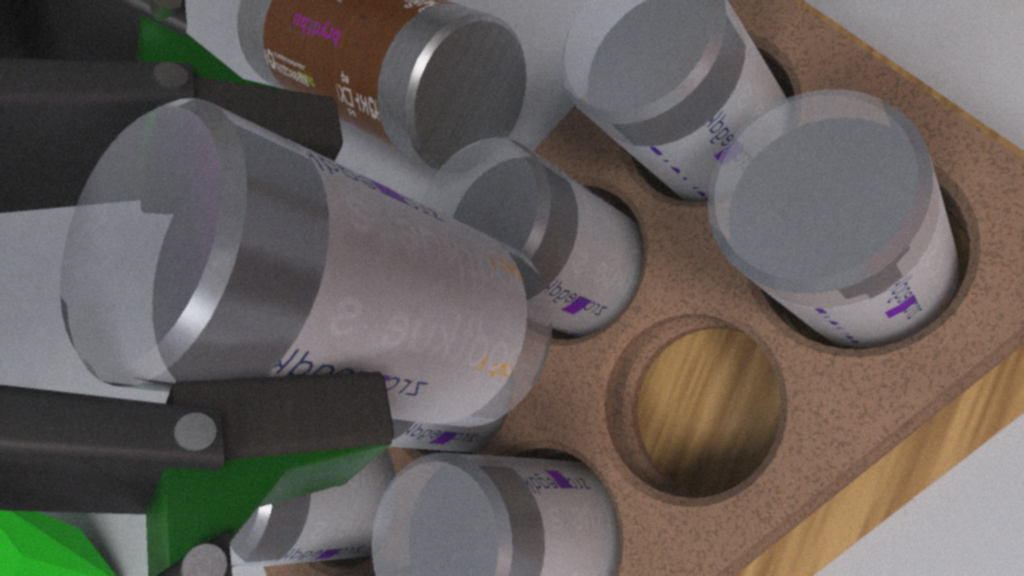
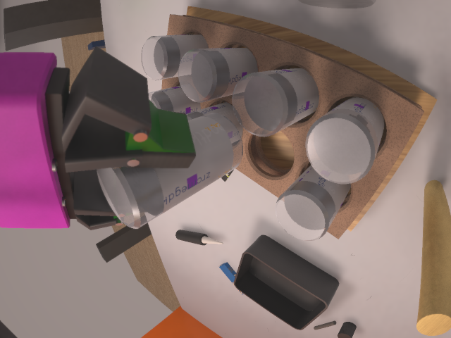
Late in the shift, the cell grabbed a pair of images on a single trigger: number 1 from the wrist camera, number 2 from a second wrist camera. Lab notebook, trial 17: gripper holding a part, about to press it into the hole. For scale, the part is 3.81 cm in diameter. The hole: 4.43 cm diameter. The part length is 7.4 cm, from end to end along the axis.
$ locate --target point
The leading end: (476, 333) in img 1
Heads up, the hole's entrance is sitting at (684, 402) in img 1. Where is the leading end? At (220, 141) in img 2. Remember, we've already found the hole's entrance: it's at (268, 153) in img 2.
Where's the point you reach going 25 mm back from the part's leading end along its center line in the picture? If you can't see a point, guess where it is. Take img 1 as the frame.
(395, 309)
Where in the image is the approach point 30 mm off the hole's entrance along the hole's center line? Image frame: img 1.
(632, 389)
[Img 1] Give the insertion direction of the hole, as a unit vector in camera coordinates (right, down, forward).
[0.54, 0.22, 0.81]
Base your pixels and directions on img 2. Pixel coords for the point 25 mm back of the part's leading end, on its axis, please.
(191, 155)
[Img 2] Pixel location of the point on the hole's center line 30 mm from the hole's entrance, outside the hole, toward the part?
(247, 167)
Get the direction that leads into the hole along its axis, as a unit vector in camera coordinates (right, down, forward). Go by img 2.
[0.64, -0.38, 0.67]
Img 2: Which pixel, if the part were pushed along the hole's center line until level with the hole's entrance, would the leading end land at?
(264, 122)
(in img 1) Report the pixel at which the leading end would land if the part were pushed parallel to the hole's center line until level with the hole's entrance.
(593, 367)
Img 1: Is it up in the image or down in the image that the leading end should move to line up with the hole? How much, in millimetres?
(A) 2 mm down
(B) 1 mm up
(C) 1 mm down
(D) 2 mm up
A
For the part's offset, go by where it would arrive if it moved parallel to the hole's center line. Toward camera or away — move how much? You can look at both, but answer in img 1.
26 mm toward the camera.
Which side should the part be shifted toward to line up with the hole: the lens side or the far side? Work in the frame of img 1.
the lens side
